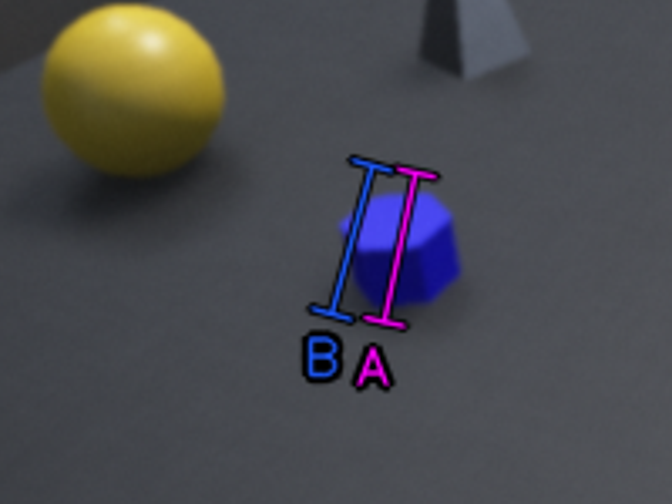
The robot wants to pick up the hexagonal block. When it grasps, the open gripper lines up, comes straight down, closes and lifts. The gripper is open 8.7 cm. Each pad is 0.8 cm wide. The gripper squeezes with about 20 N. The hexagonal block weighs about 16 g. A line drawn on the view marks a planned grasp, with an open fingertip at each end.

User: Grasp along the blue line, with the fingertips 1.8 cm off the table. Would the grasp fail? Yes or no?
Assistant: Yes
